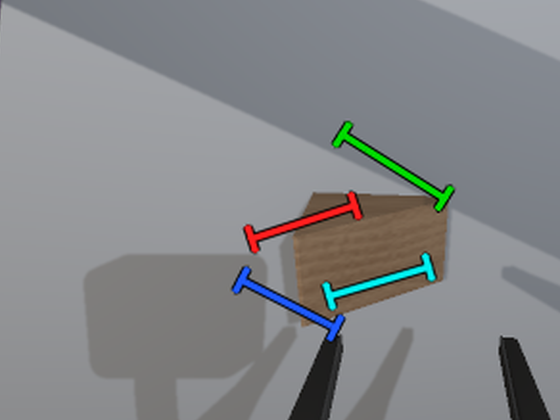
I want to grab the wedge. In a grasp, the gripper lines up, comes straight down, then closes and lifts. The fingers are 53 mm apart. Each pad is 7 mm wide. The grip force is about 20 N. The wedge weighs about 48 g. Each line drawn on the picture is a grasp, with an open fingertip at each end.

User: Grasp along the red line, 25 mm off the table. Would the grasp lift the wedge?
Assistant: No.
